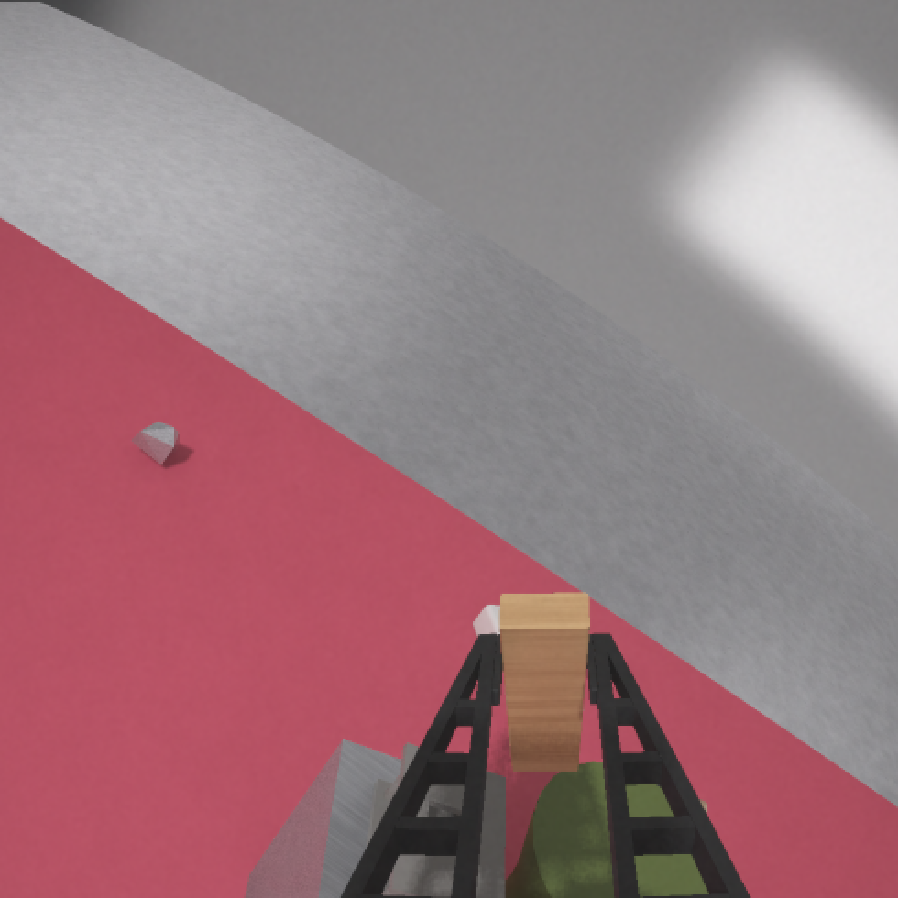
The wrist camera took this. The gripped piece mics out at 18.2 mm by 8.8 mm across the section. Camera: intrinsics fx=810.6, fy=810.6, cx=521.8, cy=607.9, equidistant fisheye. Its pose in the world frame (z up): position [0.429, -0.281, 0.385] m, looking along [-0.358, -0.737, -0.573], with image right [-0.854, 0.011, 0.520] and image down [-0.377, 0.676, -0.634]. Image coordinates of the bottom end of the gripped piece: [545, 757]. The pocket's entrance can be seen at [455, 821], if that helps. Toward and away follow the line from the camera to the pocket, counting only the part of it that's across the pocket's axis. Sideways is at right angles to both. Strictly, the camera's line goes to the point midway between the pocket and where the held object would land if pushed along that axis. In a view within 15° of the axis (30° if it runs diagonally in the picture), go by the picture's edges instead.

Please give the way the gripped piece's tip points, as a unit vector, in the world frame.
[-0.53, -0.21, -0.82]

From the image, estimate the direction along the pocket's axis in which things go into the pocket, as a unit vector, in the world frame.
[0.00, 0.00, -1.00]

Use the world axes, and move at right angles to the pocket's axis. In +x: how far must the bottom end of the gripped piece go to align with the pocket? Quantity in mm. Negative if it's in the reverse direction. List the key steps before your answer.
Move down in the image ≈ -4.7 mm, along [-0.81, 0.58, 0.00]
Move away from the camera ≈ -1.7 mm, along [-0.58, -0.81, 0.00]
x: -4.7 × -0.81 + -1.7 × -0.58 = 4.8 mm
Answer: 4.8

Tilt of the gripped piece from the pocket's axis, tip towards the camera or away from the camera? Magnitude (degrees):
30° away

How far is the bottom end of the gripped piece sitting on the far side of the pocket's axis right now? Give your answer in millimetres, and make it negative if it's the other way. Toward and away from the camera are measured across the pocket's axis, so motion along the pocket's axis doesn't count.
1.7

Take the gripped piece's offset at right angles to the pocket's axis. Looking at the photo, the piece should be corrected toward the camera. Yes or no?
Yes

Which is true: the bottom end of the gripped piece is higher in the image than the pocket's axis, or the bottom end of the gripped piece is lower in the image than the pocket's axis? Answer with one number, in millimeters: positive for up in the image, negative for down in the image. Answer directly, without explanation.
-4.7

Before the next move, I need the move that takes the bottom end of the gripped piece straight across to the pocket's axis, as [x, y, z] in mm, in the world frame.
[4.8, -1.4, 0.0]

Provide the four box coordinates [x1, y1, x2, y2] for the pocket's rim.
[427, 799, 482, 842]

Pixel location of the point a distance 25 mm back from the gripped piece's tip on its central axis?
[545, 715]

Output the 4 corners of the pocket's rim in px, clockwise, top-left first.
[429, 799], [482, 817], [482, 842], [427, 825]

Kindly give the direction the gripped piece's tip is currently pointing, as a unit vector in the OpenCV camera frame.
[0.03, 0.58, 0.81]

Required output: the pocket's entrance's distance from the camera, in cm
25.6 cm

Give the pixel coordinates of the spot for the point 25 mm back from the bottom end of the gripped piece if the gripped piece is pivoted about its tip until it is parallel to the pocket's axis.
[597, 706]

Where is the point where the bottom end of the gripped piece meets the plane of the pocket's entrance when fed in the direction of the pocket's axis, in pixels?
[469, 829]
